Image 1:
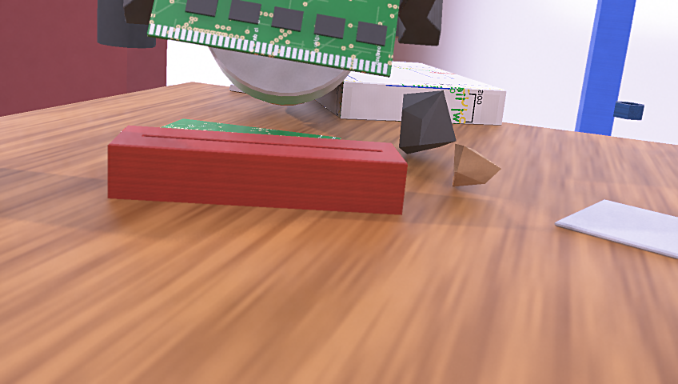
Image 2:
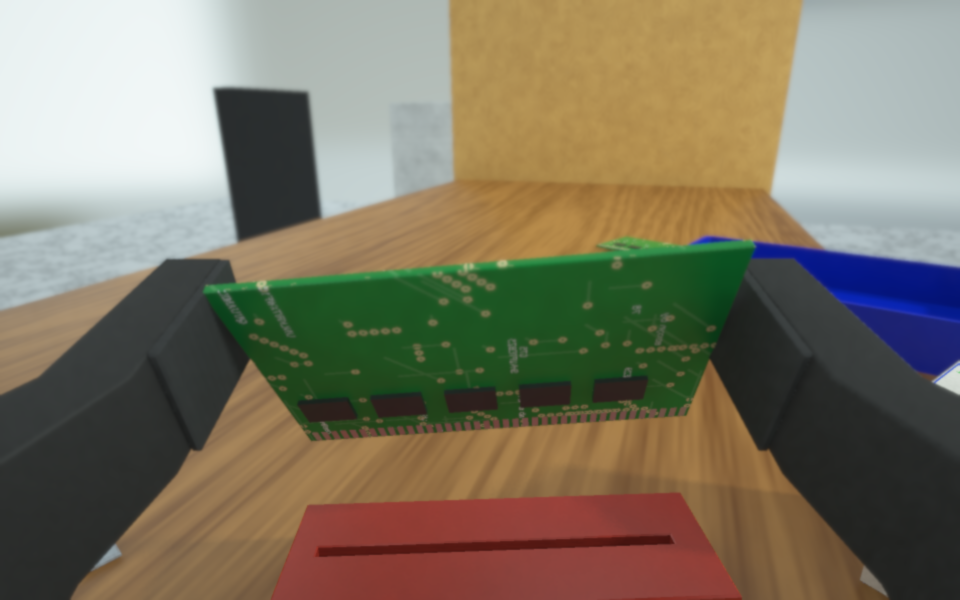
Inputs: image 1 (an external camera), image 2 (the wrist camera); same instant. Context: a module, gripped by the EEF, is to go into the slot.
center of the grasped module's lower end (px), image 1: (270, 56)
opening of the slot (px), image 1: (264, 143)
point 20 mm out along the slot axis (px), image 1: (268, 84)
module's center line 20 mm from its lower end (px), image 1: (279, 1)
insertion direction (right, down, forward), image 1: [-0.09, 0.96, 0.27]
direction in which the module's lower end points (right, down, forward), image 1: [-0.13, 0.96, -0.26]
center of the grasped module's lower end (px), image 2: (495, 425)
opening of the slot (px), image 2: (496, 544)
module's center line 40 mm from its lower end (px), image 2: (476, 304)
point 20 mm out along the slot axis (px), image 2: (496, 470)
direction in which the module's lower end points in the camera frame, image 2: [0.09, 0.65, 0.76]
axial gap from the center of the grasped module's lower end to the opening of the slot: 2.9 cm
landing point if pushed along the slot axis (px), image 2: (495, 536)
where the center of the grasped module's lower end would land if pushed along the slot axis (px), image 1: (264, 145)
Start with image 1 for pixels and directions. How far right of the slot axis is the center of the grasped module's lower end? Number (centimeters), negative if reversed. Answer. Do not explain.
0.0
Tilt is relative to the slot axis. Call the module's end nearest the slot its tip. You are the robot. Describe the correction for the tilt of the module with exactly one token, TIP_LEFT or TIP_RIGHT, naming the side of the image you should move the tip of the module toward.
TIP_RIGHT
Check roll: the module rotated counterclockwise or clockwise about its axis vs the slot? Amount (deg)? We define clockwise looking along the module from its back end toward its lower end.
clockwise, 2.2°
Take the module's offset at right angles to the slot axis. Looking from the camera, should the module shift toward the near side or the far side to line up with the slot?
Far side
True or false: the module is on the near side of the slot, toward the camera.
True
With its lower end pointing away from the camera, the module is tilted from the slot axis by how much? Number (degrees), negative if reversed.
-30.3
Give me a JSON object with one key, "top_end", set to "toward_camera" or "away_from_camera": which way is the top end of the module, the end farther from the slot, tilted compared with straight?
{"top_end": "away_from_camera"}
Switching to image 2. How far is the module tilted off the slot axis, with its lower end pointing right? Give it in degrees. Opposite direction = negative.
+4.0
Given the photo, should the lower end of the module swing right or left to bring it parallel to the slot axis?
left
